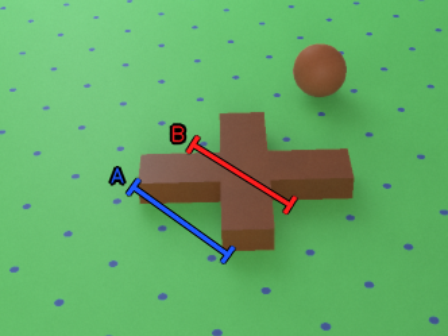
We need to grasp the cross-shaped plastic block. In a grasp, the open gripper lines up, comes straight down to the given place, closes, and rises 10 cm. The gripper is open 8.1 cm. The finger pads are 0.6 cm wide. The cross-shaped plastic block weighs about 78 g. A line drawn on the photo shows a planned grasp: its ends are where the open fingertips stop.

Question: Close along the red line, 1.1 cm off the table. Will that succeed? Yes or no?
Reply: Yes
